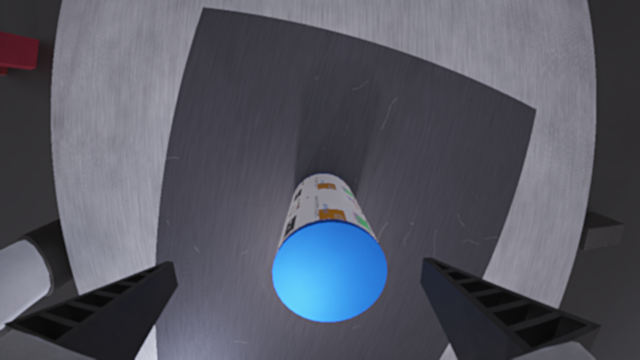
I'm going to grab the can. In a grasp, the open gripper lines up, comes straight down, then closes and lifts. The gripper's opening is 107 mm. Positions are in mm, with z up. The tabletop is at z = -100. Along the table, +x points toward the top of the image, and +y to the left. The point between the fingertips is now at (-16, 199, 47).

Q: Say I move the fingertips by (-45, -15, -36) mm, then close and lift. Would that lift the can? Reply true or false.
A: false

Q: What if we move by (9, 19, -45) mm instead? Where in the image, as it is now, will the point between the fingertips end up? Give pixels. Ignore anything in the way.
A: (265, 221)

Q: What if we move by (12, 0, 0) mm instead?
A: (293, 251)

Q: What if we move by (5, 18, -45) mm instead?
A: (267, 228)

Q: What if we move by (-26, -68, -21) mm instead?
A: (427, 295)

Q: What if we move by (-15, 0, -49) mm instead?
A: (300, 258)

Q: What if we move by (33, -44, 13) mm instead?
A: (416, 206)

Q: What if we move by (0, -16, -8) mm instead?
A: (333, 268)

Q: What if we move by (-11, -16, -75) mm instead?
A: (326, 236)
